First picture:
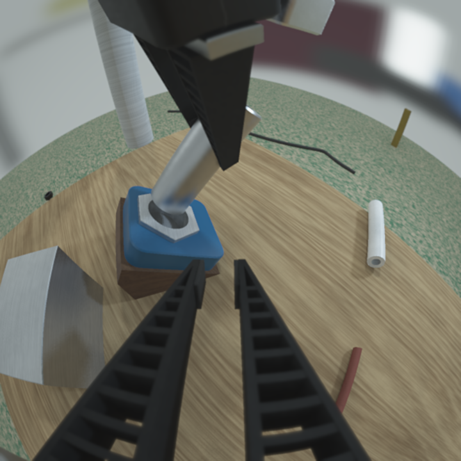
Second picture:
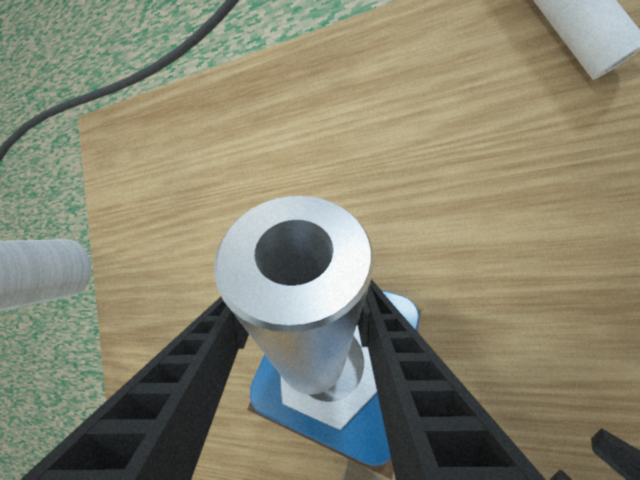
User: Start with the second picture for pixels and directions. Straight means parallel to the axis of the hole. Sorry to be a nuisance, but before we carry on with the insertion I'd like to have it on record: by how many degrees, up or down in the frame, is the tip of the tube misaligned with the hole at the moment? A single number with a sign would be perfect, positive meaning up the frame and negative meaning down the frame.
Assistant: -2°
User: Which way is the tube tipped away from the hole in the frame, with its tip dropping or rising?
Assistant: dropping
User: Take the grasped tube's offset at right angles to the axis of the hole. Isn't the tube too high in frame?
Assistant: Yes
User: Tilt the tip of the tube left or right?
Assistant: Right
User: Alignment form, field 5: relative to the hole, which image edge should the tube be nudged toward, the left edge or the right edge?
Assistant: Right edge
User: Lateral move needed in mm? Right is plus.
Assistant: 7.6 mm
